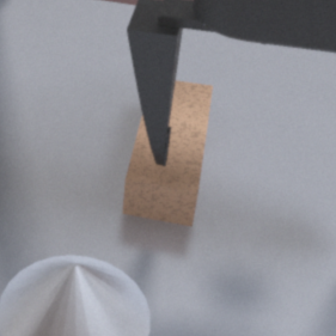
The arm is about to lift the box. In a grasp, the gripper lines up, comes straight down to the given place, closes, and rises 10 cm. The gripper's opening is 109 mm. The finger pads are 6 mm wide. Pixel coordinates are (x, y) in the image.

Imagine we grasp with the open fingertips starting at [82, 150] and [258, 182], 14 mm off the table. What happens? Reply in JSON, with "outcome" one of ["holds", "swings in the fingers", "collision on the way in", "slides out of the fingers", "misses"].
{"outcome": "holds"}
